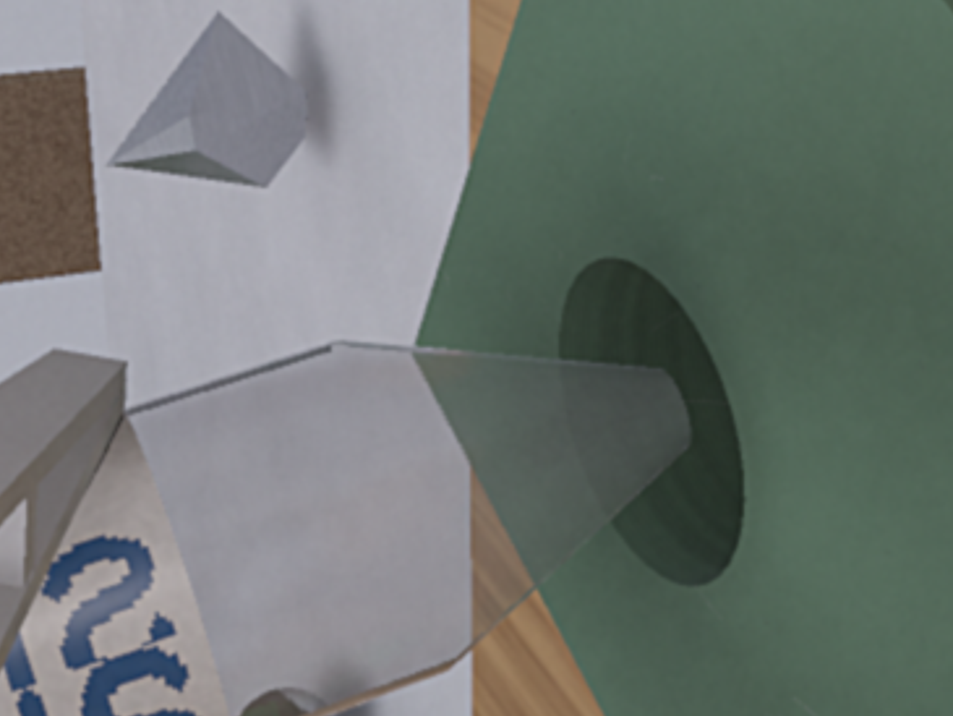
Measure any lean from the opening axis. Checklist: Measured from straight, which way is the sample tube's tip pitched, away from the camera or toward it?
The tip is pitched 10.4° toward the camera.

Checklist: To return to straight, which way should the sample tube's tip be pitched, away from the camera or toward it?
The tip should be pitched 10.4° away from the camera.

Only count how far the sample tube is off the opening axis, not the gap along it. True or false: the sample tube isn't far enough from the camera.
True

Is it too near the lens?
Yes

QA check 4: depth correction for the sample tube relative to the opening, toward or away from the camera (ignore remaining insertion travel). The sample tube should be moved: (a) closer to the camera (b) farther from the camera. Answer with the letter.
b
